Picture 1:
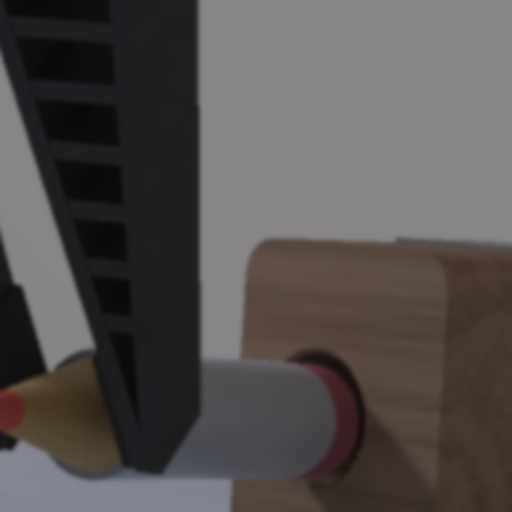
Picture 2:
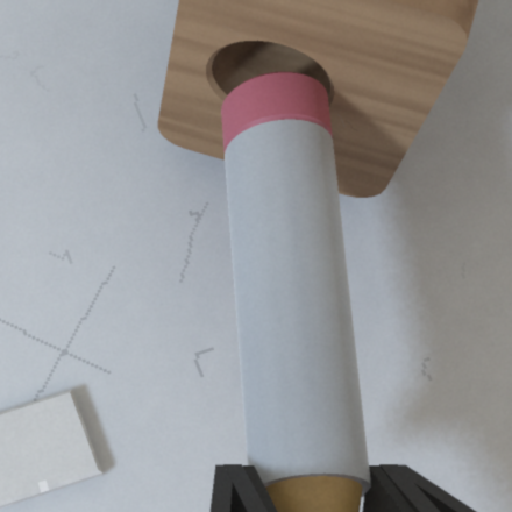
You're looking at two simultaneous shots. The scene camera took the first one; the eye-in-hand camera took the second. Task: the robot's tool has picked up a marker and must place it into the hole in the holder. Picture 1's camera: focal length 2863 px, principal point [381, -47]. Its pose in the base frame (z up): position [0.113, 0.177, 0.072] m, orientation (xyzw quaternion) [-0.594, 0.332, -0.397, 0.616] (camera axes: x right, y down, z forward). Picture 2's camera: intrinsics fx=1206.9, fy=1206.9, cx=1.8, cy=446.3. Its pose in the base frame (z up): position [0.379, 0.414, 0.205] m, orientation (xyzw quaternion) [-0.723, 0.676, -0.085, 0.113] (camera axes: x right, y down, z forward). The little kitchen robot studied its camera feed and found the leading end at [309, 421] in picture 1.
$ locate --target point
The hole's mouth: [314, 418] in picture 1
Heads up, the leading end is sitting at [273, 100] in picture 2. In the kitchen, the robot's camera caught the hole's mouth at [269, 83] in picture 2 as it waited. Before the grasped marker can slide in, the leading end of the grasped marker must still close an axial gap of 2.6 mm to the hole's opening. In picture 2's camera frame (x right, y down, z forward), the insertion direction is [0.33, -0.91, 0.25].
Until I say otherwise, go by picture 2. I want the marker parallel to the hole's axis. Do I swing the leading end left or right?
right

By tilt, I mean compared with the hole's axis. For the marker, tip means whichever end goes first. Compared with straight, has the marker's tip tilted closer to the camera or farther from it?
Farther from the camera.

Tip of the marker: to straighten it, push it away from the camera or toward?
Toward

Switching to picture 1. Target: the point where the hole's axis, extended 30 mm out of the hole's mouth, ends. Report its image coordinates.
[167, 422]

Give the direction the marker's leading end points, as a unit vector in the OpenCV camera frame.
[0.39, 0.16, 0.90]

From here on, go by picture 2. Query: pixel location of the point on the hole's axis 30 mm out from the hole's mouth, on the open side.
[215, 245]

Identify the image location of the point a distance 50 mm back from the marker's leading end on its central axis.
[300, 388]

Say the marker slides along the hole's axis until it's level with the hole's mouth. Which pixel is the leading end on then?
[278, 86]

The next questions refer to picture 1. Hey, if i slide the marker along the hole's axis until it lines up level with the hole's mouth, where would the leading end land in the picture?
[322, 421]

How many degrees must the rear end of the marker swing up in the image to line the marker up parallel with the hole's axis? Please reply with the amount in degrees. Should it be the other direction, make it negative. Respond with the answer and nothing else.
-2

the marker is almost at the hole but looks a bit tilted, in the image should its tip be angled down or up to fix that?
its tip should be angled up.

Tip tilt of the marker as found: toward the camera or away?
As found, the tip is tilted 20° away from the camera.
